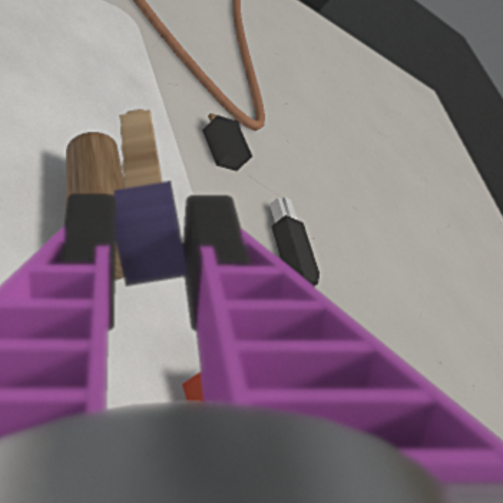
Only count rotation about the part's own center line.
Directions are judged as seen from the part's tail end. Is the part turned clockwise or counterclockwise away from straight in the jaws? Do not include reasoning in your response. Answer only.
Counterclockwise
